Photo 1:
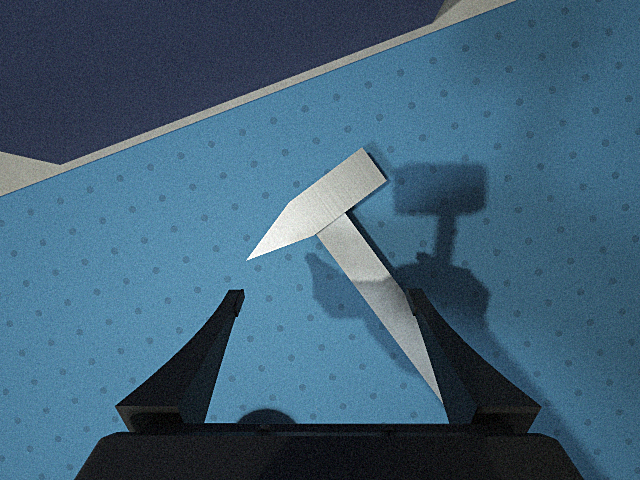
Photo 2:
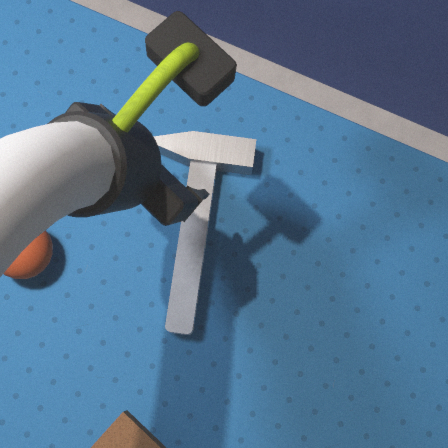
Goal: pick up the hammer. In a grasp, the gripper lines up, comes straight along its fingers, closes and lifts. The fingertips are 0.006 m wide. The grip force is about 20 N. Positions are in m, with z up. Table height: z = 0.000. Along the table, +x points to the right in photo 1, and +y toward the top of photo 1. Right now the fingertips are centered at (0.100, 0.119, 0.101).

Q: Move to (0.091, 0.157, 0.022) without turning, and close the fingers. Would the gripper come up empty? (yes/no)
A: yes

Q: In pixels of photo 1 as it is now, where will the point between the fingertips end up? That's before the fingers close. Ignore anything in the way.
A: (313, 221)

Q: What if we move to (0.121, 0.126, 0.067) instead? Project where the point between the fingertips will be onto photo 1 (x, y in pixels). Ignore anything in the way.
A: (358, 268)

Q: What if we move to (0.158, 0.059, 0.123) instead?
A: (454, 436)

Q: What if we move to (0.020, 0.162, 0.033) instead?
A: (219, 214)

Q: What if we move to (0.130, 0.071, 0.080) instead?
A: (375, 362)

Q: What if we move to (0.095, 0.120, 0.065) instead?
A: (318, 278)

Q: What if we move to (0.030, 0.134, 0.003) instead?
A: (244, 247)

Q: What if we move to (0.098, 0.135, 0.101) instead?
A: (322, 261)

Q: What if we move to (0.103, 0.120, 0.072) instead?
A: (330, 278)
